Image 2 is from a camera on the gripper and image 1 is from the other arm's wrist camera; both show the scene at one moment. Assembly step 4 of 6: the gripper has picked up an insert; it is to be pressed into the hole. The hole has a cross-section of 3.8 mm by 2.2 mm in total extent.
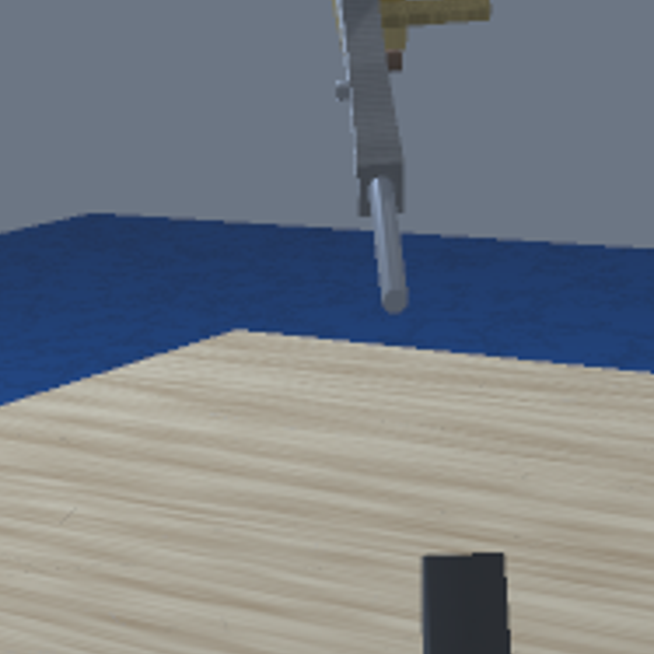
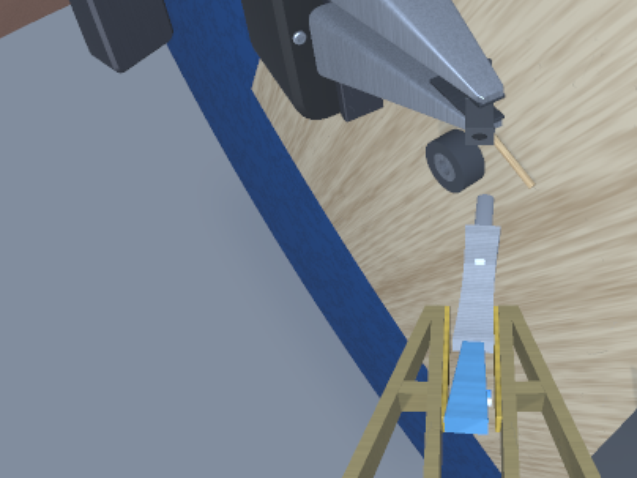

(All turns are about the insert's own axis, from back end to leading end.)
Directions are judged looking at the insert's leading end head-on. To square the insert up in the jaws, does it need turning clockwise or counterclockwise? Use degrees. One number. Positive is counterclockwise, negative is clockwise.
0
